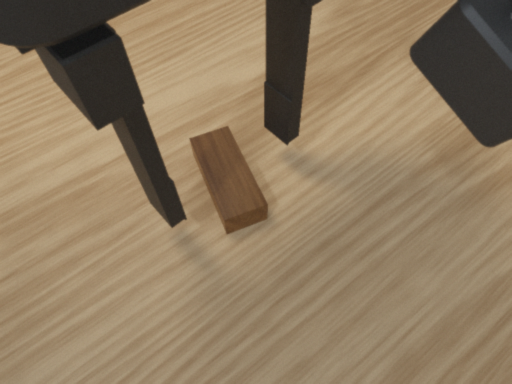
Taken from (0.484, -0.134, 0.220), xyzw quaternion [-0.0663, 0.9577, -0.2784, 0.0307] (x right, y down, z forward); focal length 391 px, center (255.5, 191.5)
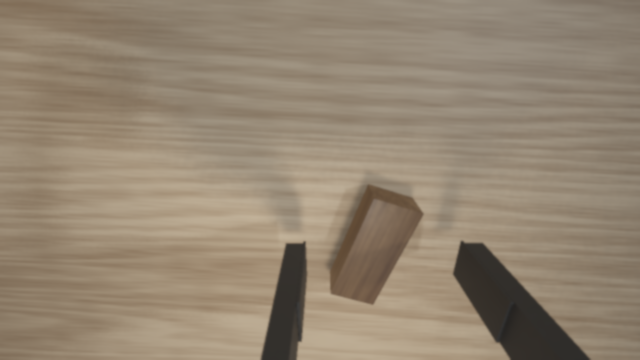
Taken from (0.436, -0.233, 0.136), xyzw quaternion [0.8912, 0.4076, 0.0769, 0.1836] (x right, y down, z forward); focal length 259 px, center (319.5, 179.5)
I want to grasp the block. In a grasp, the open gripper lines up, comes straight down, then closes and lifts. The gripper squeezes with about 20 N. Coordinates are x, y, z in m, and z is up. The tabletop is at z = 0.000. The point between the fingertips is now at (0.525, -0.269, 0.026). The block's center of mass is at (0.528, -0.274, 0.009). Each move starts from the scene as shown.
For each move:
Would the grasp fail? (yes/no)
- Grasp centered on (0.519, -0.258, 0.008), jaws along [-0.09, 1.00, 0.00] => yes
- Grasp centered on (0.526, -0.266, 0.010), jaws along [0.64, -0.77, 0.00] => yes
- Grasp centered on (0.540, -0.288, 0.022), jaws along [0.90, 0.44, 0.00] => yes
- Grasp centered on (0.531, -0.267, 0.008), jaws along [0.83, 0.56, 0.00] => no
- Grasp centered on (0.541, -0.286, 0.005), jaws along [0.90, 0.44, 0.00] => no
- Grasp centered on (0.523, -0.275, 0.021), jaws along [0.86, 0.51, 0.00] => yes
